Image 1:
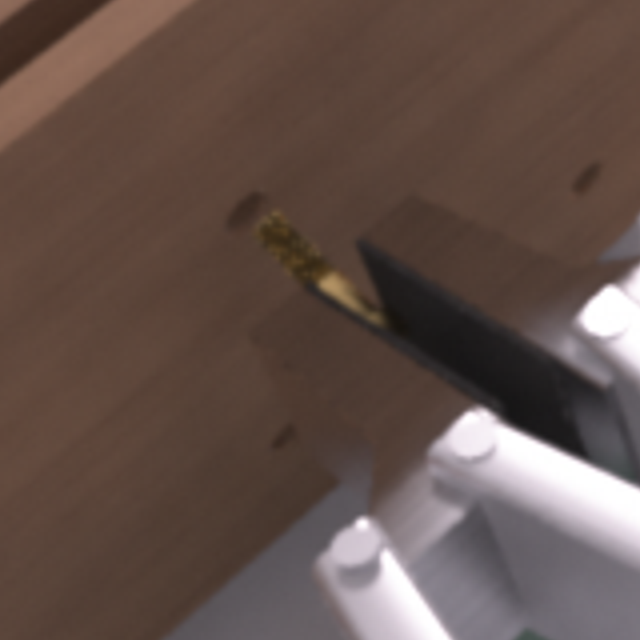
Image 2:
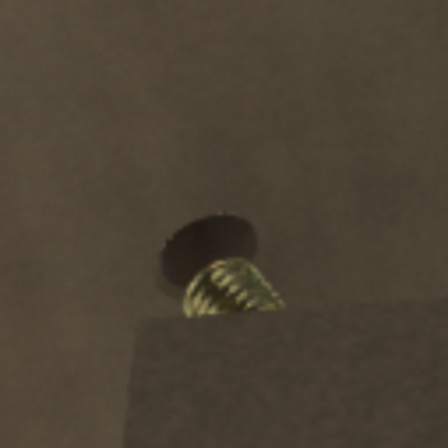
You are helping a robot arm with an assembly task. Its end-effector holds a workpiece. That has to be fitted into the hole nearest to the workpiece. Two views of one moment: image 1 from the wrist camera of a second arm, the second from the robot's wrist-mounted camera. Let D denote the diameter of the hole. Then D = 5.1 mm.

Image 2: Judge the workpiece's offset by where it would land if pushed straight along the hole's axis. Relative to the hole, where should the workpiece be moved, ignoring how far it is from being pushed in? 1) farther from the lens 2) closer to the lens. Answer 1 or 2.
1

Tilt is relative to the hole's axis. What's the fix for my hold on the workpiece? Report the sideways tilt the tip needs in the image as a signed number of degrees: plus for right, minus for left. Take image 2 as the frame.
11°

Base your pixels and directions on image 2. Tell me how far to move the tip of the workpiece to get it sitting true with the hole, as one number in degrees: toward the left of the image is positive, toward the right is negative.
-11°
